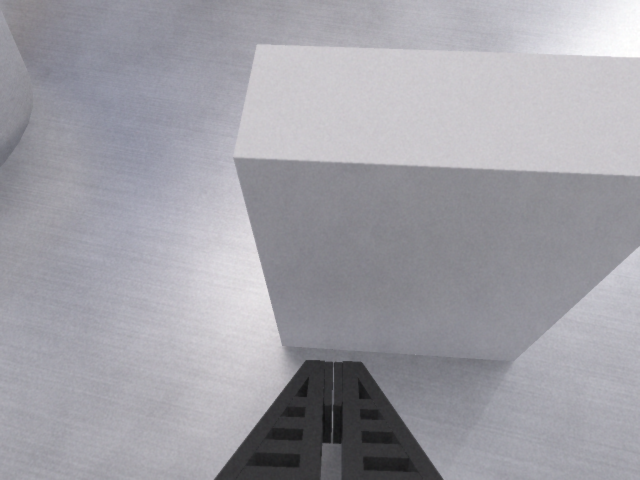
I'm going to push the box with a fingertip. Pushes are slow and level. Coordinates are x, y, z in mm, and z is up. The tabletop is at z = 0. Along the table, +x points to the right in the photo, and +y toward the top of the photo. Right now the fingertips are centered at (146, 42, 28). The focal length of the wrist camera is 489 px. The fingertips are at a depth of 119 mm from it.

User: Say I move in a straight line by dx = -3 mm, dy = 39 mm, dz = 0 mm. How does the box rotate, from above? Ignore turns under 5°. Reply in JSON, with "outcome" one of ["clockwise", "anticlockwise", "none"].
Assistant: {"outcome": "clockwise"}
